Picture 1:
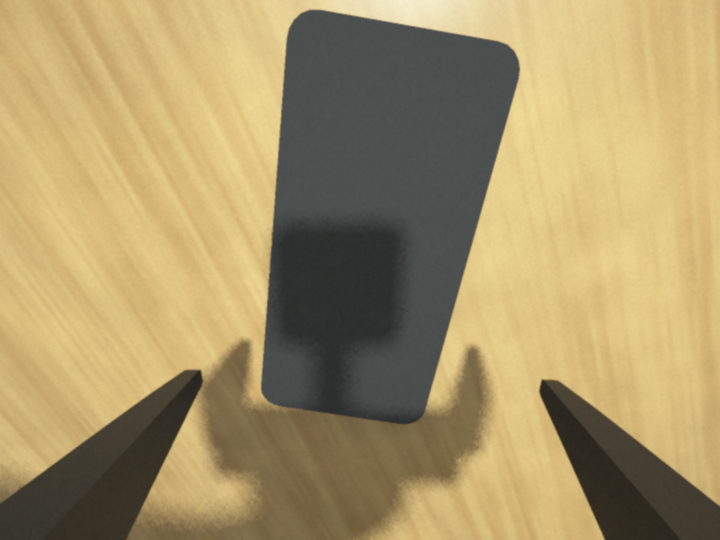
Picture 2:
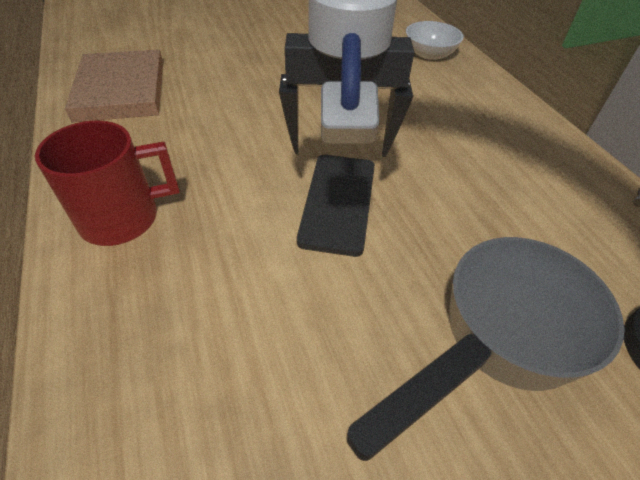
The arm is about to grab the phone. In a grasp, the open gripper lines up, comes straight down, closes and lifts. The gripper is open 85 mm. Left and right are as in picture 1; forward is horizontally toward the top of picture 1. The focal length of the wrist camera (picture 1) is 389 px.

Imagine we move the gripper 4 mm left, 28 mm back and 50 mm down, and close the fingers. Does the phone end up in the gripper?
Yes

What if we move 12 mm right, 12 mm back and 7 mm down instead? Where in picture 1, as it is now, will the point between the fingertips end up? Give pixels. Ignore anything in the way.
(413, 401)

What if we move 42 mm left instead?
(205, 376)
